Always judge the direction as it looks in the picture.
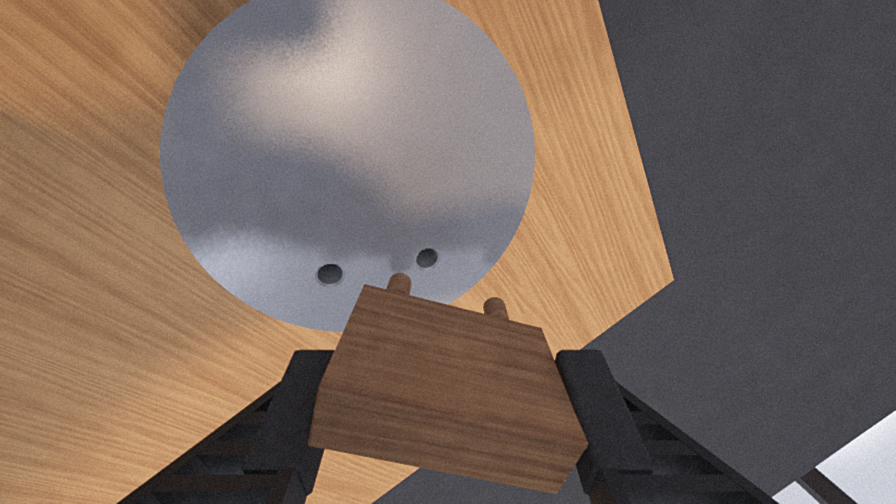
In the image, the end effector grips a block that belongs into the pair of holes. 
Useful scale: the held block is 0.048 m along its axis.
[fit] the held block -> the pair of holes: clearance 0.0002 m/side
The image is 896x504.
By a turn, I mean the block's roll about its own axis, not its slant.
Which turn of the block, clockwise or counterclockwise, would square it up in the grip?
Counterclockwise

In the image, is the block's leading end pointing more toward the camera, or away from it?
Away
